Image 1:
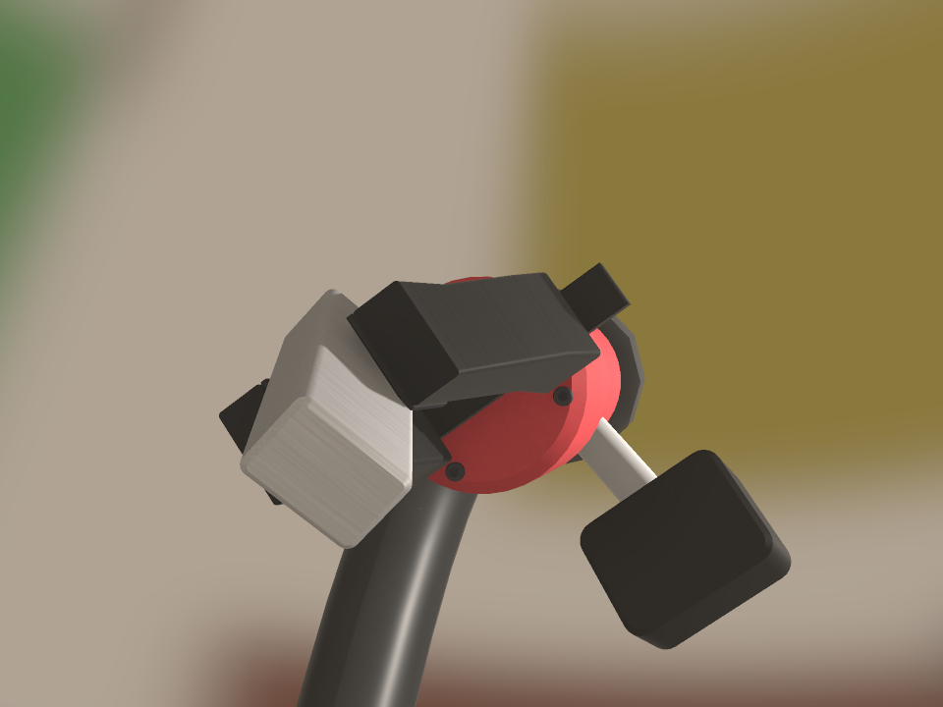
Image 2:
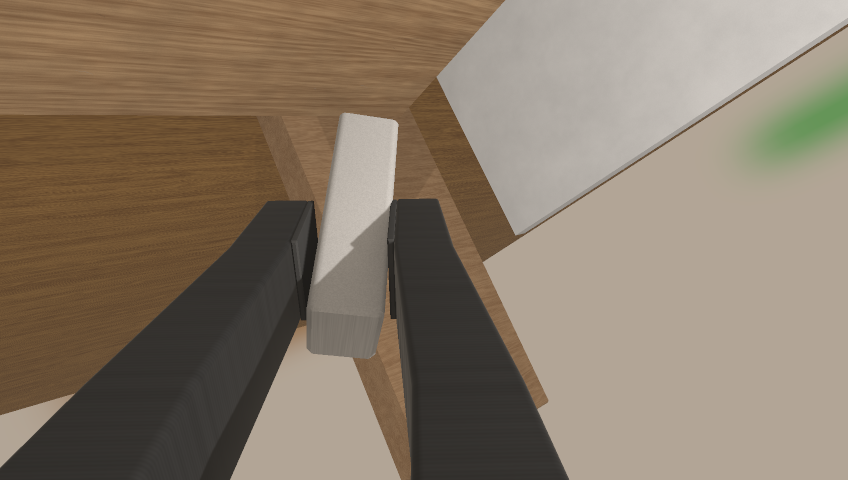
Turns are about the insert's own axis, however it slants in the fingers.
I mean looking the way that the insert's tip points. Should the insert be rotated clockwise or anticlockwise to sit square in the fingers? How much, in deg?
Anticlockwise, 10 deg

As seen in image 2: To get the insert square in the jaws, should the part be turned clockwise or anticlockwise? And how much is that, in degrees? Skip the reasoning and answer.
Anticlockwise, 10 deg

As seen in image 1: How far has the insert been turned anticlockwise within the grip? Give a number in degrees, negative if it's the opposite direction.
10

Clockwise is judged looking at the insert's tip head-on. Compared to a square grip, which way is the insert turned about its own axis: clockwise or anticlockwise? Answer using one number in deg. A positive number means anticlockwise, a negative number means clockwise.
10
